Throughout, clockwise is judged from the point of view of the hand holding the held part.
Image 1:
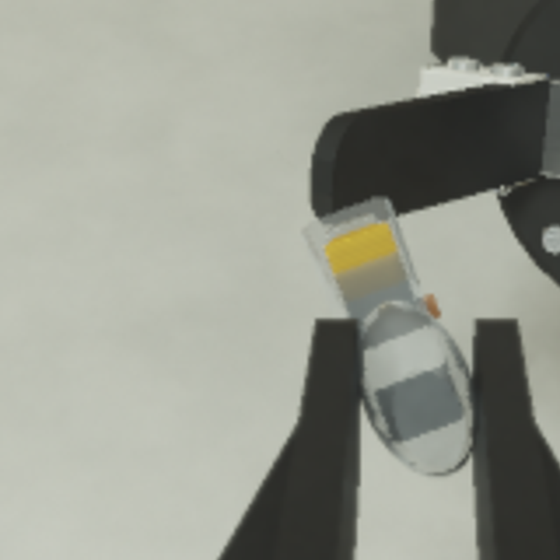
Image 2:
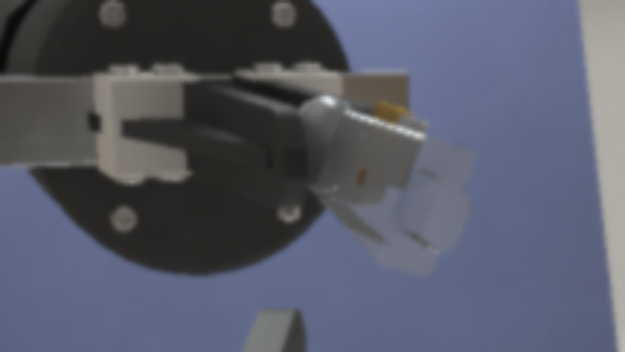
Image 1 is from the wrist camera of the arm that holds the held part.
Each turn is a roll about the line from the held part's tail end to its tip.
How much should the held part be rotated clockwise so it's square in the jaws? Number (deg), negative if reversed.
19
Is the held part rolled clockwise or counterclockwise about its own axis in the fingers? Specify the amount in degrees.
Counterclockwise, 19°
